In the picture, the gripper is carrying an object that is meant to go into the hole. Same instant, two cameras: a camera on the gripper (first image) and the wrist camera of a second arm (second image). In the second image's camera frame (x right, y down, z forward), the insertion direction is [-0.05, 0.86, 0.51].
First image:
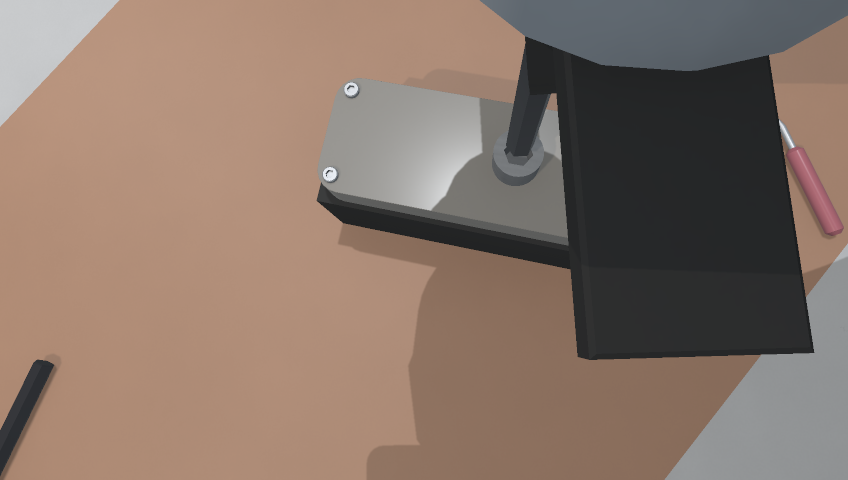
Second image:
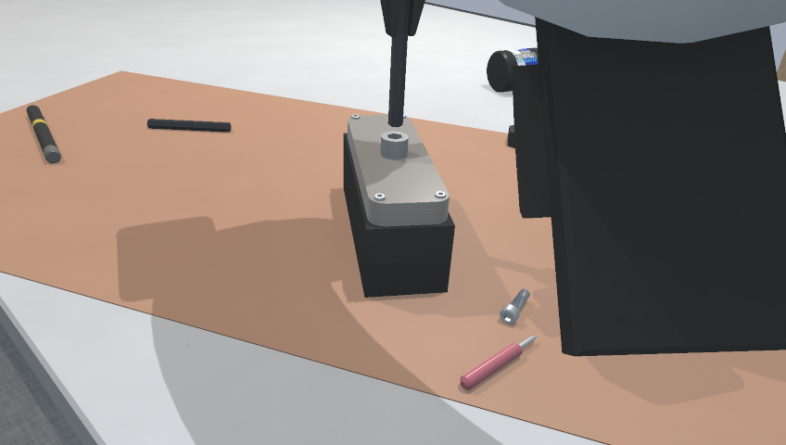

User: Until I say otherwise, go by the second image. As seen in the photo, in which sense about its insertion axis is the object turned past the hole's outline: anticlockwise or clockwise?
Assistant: anticlockwise
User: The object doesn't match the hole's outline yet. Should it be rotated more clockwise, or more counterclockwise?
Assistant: It should be rotated more clockwise.
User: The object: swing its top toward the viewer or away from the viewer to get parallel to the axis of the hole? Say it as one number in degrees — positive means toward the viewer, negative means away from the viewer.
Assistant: 0
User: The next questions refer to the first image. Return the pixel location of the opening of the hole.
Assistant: [518, 152]
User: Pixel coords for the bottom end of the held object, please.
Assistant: [519, 144]
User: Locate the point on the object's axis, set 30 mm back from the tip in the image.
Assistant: [530, 104]
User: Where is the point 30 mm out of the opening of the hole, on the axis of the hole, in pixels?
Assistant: [528, 115]
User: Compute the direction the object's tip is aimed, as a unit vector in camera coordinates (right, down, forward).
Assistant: [0.08, 0.16, 0.98]
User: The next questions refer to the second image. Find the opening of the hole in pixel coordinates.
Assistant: [394, 136]
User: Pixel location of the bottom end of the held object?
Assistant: [395, 125]
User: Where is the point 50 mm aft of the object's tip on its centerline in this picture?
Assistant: [399, 35]
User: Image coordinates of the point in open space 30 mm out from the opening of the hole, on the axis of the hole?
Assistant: [397, 85]
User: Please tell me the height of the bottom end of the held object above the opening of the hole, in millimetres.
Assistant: 6.7 mm
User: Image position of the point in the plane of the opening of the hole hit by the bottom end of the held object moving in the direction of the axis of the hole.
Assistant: [394, 136]
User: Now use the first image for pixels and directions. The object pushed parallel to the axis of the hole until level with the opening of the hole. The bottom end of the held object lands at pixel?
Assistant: [517, 152]
